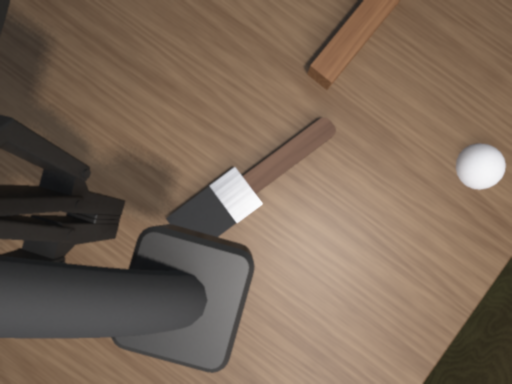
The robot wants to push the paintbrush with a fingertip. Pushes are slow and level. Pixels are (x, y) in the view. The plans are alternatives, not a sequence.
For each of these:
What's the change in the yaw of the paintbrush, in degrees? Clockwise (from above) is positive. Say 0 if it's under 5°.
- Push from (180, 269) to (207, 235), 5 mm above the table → 0
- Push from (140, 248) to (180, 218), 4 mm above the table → 0
